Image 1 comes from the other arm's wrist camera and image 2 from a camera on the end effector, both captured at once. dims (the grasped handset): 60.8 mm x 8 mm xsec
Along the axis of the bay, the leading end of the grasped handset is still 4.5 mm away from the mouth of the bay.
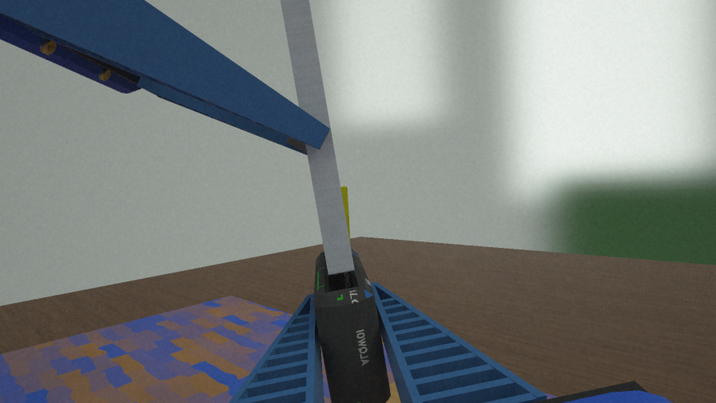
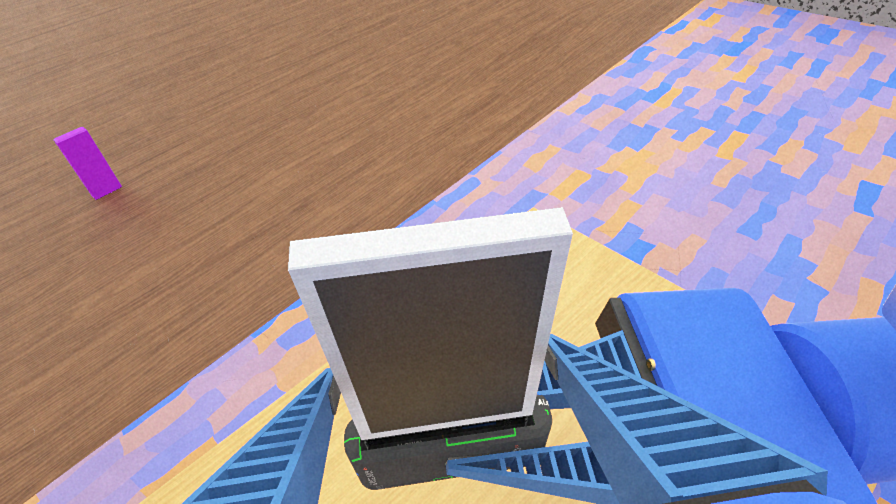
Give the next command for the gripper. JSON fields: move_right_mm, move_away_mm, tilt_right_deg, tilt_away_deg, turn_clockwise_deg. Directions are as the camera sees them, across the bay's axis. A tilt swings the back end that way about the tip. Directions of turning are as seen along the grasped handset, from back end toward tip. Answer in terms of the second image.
{"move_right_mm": 0.0, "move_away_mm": -0.8, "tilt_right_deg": 0, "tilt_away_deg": 0, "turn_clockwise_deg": 0}
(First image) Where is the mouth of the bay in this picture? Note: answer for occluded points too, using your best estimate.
(337, 265)
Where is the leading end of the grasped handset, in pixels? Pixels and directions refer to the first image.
(337, 253)
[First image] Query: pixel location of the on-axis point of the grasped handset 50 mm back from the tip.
(314, 118)
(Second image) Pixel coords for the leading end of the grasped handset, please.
(446, 416)
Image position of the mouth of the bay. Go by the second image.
(446, 423)
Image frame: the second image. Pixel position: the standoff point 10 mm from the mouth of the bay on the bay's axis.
(445, 412)
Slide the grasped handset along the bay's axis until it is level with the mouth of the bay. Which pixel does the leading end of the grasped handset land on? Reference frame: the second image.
(446, 421)
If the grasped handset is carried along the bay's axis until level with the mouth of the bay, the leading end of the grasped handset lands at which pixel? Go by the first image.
(339, 265)
